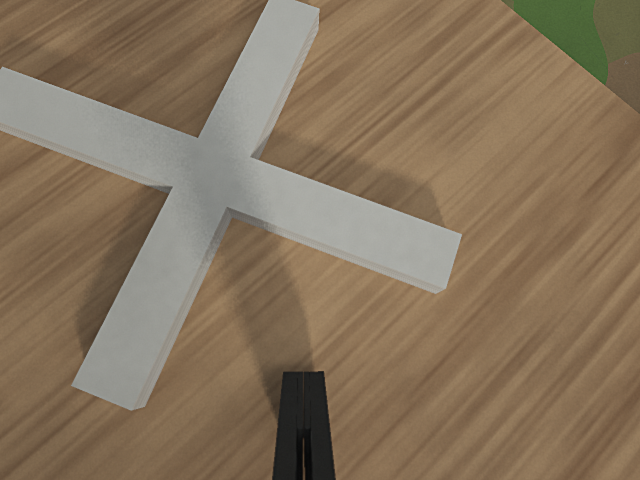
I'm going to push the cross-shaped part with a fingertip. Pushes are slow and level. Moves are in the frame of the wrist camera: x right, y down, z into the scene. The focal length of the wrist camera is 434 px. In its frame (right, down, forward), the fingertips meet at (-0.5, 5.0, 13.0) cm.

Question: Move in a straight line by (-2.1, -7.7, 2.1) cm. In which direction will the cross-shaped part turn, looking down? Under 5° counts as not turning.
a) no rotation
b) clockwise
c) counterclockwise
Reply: c
